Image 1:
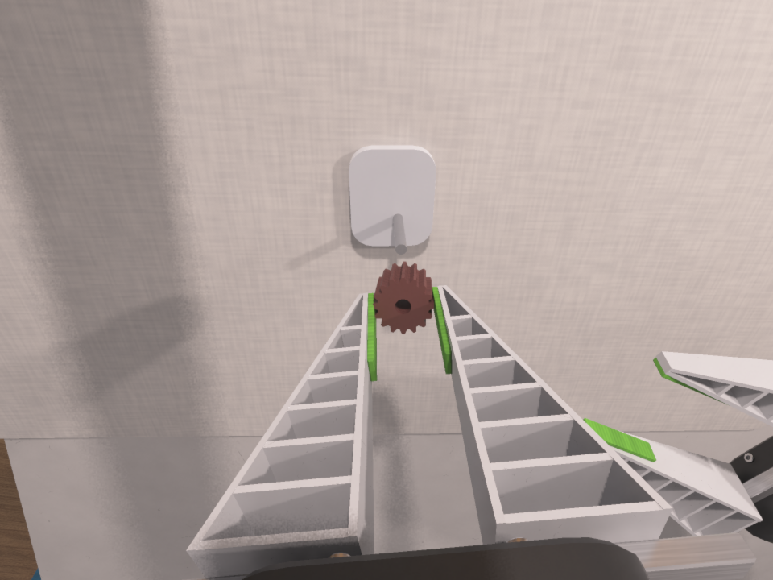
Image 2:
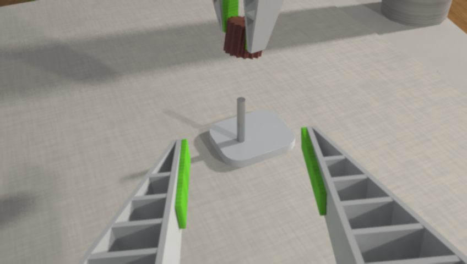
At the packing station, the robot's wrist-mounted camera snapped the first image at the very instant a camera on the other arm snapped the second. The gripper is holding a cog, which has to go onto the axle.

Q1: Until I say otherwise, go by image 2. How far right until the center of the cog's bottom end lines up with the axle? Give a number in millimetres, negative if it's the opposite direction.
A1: -0.6
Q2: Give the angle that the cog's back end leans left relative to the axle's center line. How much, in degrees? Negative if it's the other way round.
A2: -8
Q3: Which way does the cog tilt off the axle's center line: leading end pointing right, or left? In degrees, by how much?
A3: left, 8°
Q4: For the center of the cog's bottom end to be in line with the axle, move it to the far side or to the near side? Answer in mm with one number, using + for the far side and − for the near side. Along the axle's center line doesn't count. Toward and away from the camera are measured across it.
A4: -0.7
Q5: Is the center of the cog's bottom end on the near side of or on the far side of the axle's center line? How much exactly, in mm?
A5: far side, 0.7 mm
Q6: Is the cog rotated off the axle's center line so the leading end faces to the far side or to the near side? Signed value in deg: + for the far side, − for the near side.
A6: -11
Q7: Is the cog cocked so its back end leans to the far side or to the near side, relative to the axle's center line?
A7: far side
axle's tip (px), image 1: [401, 249]
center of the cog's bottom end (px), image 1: [404, 288]
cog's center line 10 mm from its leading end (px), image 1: [404, 297]
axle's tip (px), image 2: [241, 99]
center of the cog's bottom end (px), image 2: [242, 52]
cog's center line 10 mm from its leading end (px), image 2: [244, 36]
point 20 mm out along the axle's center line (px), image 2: [241, 74]
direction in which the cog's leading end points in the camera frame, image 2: [-0.14, 0.86, 0.49]
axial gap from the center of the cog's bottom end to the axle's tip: 35.7 mm
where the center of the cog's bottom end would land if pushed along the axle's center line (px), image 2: [242, 99]
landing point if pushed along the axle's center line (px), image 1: [400, 247]
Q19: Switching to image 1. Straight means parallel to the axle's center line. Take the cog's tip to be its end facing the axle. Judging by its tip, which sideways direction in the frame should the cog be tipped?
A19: Left
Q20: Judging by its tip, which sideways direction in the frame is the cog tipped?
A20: Right
